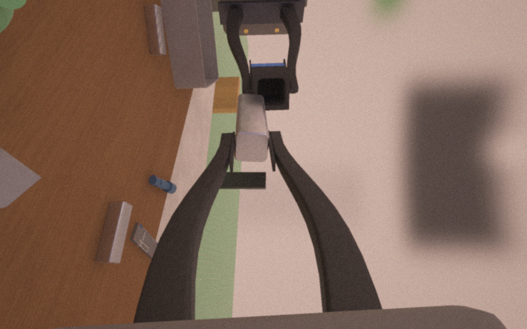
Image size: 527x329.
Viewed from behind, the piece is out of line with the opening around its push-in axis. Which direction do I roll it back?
Counterclockwise
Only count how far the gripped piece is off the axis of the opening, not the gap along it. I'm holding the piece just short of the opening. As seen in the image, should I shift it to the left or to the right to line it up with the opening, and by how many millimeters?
To the right, 17.0 mm
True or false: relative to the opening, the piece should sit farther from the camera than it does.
False
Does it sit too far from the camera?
Yes.
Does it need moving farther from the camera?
No.
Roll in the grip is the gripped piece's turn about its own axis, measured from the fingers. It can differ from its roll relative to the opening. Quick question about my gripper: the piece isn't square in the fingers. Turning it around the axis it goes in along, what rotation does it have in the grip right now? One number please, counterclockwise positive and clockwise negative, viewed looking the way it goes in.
-6°
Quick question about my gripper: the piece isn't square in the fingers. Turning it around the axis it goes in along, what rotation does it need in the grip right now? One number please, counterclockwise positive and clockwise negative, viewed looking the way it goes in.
6°
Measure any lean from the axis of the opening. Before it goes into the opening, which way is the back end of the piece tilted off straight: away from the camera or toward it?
The back end is tilted 4° away from the camera.
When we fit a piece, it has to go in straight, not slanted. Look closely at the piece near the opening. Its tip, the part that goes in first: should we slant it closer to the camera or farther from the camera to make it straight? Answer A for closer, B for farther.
B
